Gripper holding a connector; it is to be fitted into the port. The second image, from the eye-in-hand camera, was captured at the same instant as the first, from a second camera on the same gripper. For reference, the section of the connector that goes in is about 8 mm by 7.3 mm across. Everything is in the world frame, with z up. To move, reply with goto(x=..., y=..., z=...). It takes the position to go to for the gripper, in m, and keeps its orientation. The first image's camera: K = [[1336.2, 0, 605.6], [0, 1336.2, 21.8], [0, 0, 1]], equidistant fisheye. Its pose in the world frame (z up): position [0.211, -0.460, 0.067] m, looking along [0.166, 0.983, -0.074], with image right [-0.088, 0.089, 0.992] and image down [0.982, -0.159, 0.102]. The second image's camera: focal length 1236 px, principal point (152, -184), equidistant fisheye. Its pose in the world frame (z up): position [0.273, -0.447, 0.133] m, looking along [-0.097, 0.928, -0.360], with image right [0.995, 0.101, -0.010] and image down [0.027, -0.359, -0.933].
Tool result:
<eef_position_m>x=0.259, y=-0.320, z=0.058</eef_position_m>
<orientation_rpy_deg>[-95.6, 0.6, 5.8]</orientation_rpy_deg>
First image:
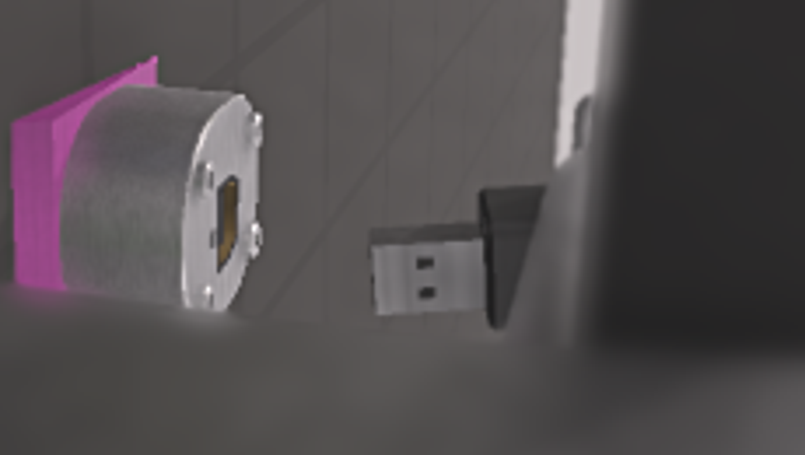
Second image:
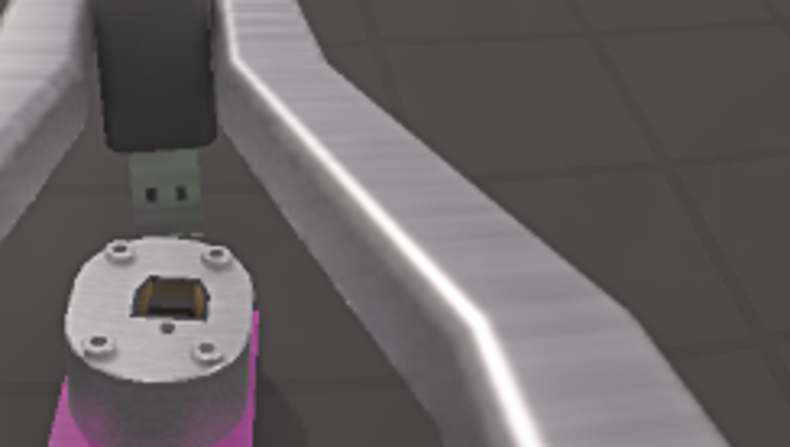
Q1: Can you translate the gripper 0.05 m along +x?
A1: goto(x=0.309, y=-0.320, z=0.058)
